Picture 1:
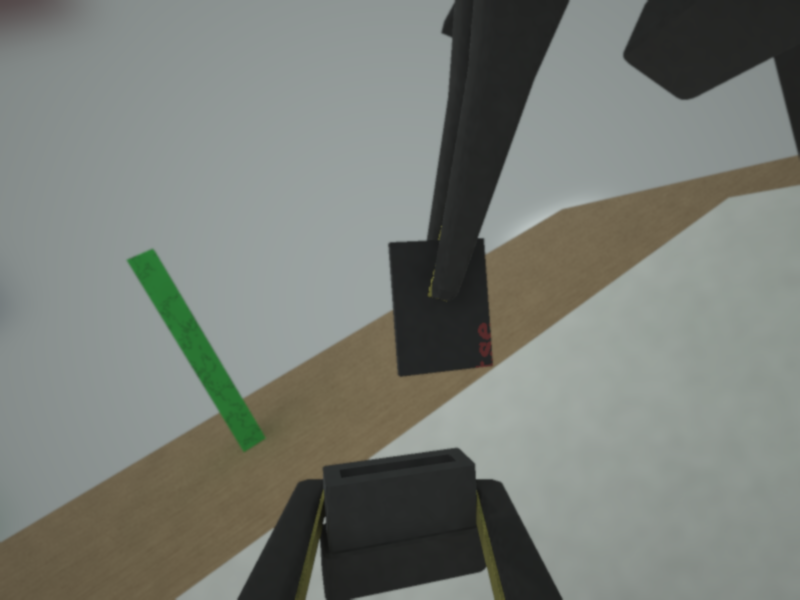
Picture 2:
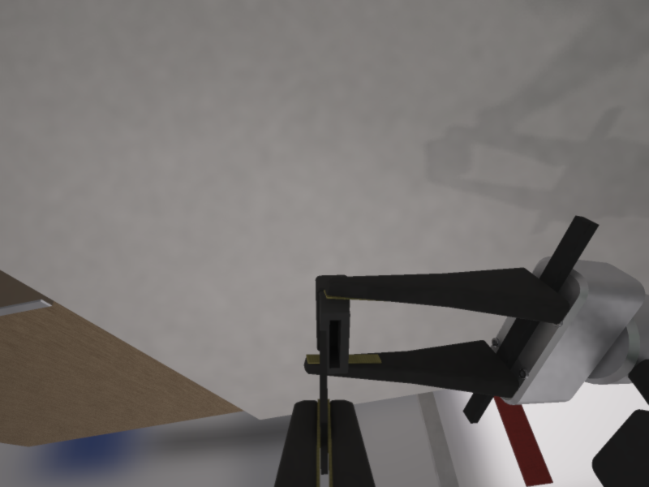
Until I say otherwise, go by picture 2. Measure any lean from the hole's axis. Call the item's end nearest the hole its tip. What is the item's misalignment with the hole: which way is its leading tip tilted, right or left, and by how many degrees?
Right, 2 degrees

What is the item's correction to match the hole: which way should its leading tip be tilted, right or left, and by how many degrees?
Left, 2 degrees

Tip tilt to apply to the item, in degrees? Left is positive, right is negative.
+2°

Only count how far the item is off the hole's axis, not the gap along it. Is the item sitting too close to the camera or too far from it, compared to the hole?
Too close

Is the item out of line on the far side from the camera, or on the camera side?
On the camera side, 15 mm.

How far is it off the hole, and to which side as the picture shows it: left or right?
5 mm to the left

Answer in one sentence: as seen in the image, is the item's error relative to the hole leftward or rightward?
Its error is leftward.

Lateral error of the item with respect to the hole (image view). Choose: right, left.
Left
